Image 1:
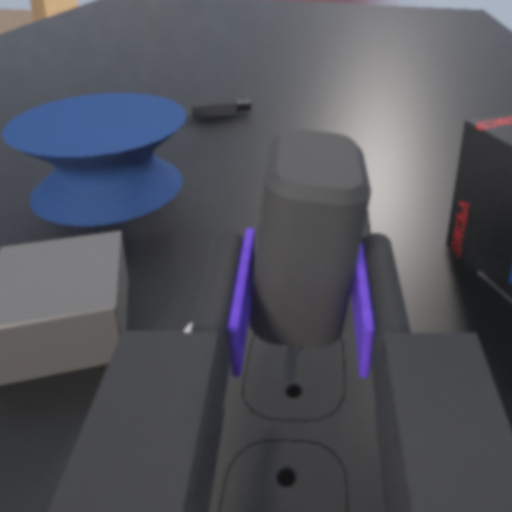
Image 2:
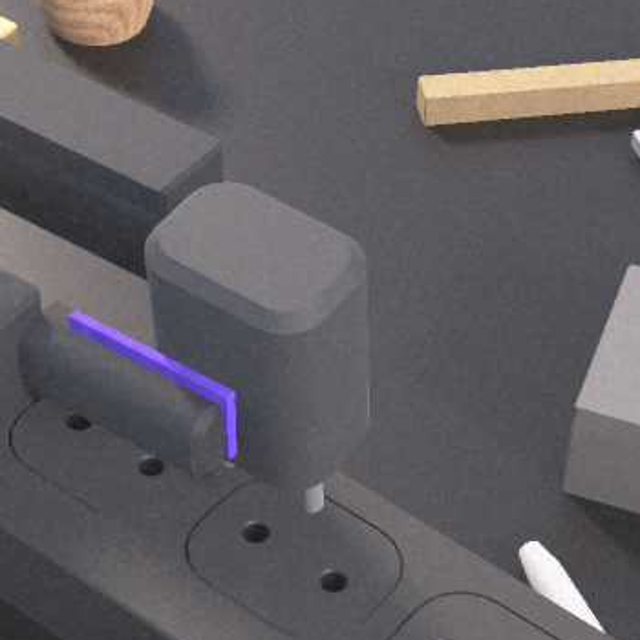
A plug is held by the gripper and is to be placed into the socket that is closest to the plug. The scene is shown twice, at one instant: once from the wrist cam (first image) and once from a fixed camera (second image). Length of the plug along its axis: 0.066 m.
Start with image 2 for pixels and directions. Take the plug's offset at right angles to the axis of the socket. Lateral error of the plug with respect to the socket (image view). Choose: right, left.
Left
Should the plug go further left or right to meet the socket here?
right
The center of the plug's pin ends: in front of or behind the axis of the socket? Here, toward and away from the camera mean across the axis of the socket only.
behind
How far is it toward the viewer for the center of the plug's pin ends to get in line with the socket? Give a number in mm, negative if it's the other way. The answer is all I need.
5.9
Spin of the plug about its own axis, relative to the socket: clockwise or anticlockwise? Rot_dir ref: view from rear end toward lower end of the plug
anticlockwise
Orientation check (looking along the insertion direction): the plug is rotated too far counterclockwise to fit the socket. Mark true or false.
True
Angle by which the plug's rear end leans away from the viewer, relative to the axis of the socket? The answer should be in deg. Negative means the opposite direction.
-5
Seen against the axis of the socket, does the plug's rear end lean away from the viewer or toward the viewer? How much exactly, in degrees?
toward, 5°
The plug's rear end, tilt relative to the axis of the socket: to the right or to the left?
left
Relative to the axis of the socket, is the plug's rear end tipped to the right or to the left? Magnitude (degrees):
left, 4°
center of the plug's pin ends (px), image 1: [289, 350]
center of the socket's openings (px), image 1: [295, 365]
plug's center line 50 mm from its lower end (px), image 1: [310, 209]
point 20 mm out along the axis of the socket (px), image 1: [296, 318]
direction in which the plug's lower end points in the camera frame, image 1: [-0.14, 0.90, 0.41]
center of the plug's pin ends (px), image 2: [271, 482]
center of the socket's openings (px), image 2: [294, 555]
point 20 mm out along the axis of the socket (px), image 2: [298, 486]
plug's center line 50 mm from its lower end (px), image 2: [259, 308]
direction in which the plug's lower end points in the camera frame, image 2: [-0.04, 0.66, 0.75]
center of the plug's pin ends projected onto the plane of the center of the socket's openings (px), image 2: [269, 531]
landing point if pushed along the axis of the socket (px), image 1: [288, 385]
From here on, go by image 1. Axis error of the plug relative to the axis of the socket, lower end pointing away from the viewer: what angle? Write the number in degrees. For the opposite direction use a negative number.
1
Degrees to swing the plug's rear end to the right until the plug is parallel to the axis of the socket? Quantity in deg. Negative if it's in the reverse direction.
-6
